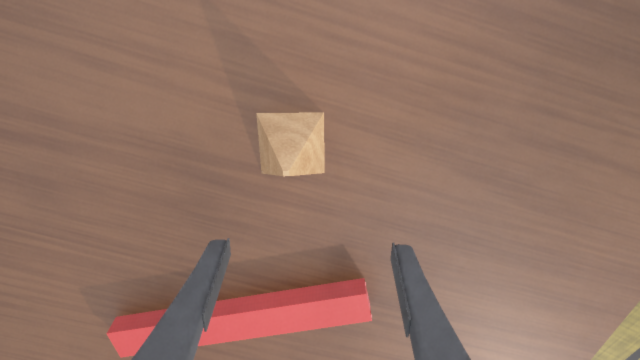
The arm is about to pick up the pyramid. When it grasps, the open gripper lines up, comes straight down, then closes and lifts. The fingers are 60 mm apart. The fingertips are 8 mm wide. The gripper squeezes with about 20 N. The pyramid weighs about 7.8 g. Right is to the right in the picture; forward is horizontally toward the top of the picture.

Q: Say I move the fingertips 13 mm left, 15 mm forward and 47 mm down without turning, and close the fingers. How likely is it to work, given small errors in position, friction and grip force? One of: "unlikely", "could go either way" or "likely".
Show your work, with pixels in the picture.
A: Open fingertips: (218, 156) and (351, 160)
Their height above the table: 25 mm
Way in: clear.
The fingers overlap it by 8 mm from their tips.
Width at the pads: 8 mm
Once gripped, the pads press on it about 25° from head-on.
Weight: about 7.8 g
Center of mass: (290, 151), 2 mm horizontally from the middle of where it's gripped
The pads can hold that.
Answer: likely

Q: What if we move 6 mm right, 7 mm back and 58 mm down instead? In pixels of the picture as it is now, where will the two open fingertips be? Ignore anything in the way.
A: (265, 188) and (386, 191)
